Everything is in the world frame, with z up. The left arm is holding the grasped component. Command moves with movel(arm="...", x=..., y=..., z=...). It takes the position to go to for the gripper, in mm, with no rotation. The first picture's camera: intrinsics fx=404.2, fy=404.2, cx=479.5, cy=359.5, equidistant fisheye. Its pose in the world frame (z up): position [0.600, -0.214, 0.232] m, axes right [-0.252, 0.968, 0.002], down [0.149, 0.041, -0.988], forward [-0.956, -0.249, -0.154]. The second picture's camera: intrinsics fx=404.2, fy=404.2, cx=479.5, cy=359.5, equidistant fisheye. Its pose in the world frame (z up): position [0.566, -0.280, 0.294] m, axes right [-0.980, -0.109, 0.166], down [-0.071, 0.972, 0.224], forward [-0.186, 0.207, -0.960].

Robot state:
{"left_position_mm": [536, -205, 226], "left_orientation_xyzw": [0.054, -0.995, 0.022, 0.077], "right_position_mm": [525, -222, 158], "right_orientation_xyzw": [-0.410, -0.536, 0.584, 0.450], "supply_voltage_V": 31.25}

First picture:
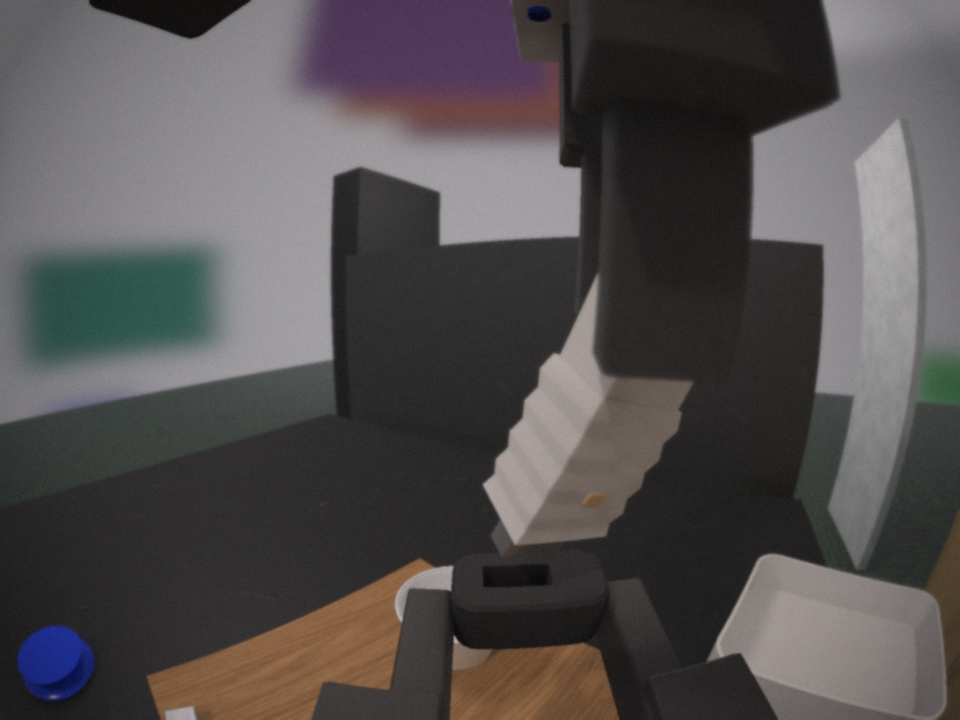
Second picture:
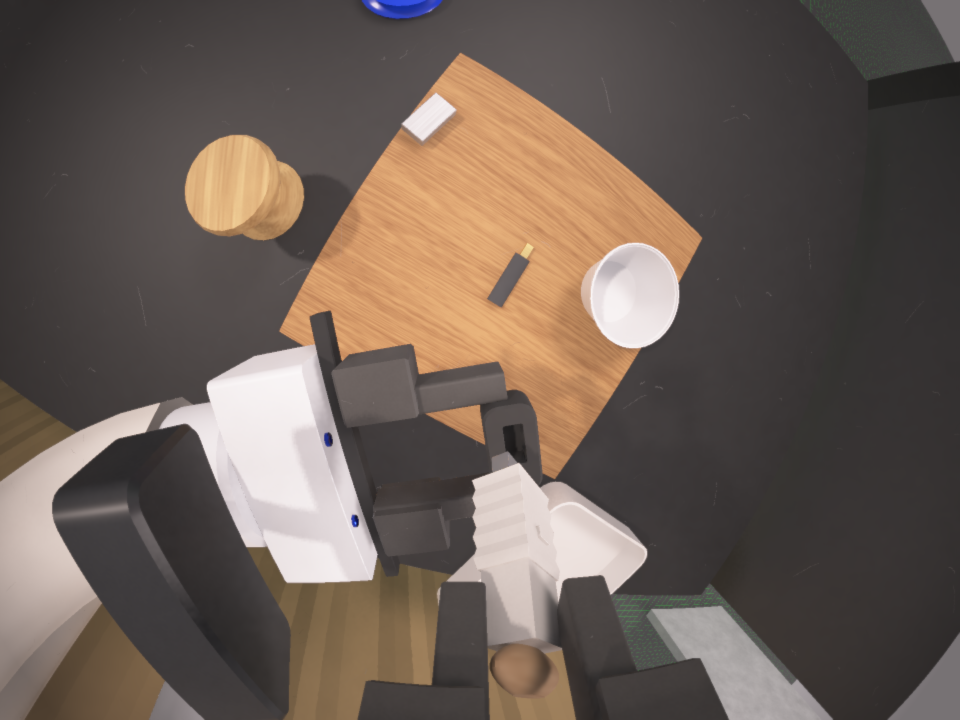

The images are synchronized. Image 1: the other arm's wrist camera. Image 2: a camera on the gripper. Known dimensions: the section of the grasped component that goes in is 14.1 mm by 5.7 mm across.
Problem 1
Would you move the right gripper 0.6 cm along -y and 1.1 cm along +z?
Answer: movel(arm="right", x=525, y=-228, z=169)

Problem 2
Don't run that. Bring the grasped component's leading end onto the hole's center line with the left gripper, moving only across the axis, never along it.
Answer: movel(arm="left", x=533, y=-206, z=226)

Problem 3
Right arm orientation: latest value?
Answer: [-0.410, -0.536, 0.584, 0.450]
